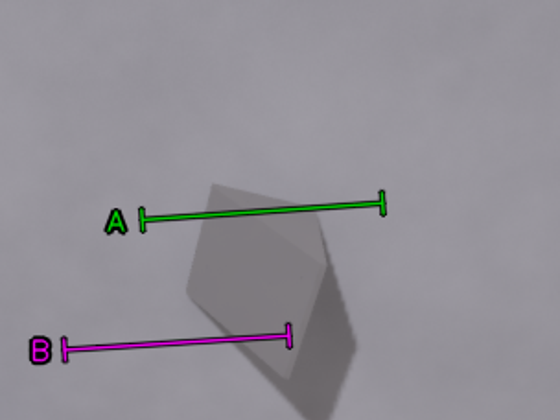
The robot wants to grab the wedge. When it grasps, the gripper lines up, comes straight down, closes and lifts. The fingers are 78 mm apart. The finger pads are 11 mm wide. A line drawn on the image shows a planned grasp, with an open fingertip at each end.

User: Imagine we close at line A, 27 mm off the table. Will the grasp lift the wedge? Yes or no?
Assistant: No
